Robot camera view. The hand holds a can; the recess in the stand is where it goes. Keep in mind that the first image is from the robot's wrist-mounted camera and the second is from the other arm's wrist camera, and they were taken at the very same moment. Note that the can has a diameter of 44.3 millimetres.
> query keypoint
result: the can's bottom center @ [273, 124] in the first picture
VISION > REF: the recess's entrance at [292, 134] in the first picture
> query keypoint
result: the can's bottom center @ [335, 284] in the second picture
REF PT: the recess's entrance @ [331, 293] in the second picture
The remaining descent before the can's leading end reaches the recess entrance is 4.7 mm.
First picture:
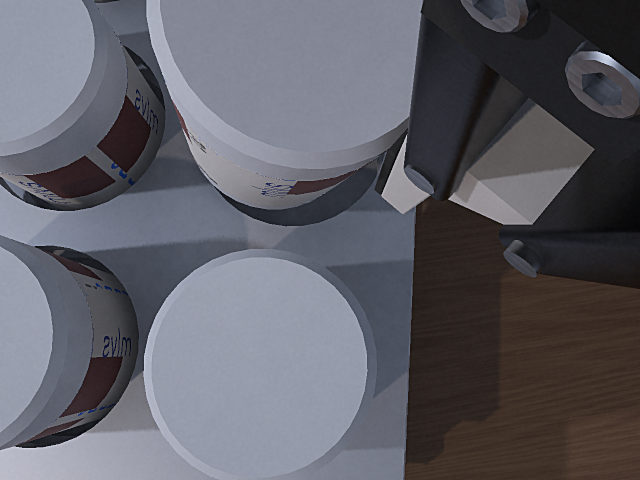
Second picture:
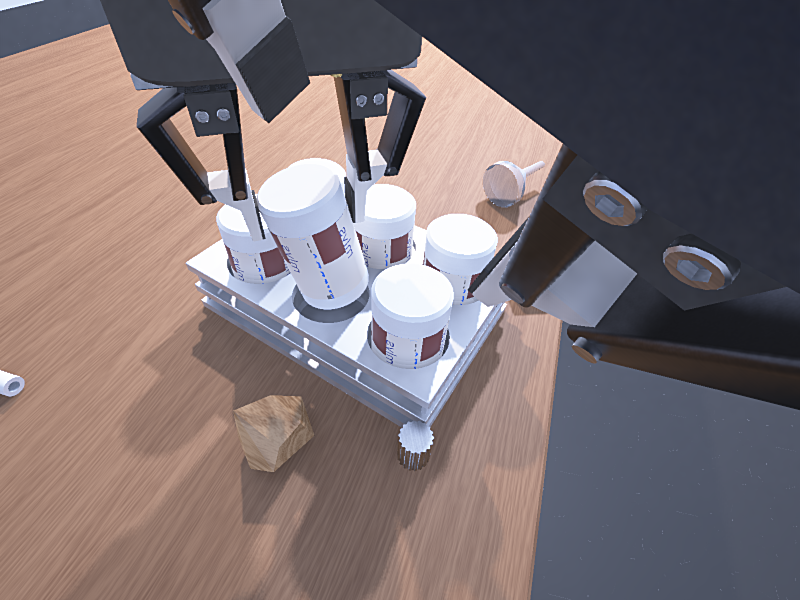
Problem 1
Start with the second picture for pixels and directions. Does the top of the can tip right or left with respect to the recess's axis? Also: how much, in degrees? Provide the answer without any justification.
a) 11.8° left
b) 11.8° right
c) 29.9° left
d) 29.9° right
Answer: a
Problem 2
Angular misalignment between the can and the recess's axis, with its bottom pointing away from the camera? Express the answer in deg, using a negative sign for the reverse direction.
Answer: +1.3
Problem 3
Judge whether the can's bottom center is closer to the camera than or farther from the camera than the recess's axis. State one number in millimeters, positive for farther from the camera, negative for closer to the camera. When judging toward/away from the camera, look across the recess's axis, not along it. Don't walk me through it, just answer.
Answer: +3.2
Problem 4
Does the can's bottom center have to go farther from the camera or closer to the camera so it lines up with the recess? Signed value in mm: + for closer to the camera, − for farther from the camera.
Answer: +3.2
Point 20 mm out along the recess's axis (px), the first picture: [288, 104]
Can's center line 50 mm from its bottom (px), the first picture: [292, 64]
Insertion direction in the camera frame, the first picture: [0.00, 0.18, 0.98]
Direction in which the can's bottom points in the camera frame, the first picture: [-0.15, 0.03, 0.99]
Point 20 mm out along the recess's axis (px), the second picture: [328, 271]
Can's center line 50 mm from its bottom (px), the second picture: [311, 225]
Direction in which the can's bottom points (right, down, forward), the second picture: [0.15, 0.63, 0.76]
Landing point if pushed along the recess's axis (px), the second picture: [336, 289]
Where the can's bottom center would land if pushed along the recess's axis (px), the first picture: [274, 131]
